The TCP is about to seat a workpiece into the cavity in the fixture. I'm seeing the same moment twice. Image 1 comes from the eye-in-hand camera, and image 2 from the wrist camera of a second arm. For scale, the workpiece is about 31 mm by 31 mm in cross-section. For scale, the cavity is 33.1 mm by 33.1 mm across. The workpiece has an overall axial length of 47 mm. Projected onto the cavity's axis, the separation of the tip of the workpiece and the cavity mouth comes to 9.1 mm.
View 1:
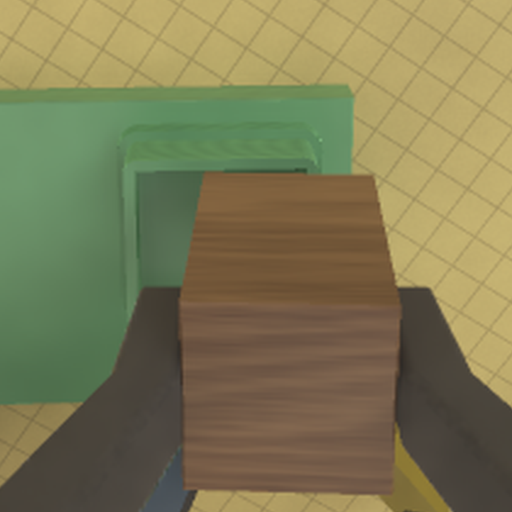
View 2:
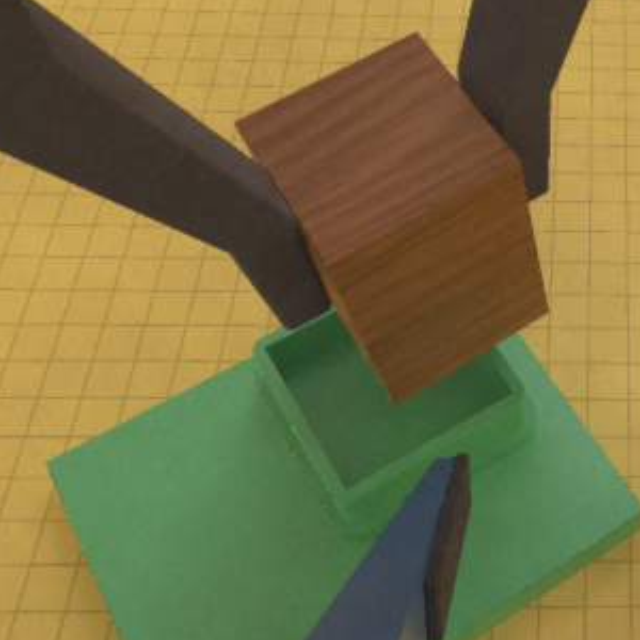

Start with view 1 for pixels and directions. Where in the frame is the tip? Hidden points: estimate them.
[288, 249]
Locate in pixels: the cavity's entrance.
[221, 248]
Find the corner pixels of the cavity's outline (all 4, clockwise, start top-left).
[134, 171], [307, 168], [304, 322], [139, 326]
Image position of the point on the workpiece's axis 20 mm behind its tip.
[288, 304]
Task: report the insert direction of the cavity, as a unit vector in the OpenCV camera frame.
[-0.04, -0.25, 0.97]
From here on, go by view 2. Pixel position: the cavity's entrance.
[388, 369]
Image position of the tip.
[431, 296]
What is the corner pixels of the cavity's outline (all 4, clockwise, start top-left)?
[264, 347], [425, 264], [513, 392], [346, 490]
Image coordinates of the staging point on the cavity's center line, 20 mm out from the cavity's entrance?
[372, 313]
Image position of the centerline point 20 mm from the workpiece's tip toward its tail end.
[410, 238]
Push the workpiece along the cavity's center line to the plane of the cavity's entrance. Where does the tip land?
[436, 321]
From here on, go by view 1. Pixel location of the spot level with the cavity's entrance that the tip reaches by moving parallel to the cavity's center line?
[284, 228]
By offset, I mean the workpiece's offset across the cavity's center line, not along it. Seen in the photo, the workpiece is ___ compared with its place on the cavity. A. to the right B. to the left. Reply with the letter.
A
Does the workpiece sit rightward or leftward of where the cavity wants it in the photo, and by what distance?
Rightward, 12.6 mm
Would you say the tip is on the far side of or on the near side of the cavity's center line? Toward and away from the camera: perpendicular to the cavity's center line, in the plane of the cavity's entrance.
Near side
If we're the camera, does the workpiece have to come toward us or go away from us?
away from us
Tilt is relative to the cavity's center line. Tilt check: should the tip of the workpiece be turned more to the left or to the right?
left
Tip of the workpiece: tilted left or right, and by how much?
Right by 5°
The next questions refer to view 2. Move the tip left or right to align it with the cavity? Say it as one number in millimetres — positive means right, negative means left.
-10.5
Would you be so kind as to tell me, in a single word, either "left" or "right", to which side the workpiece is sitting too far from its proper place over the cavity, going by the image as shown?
right
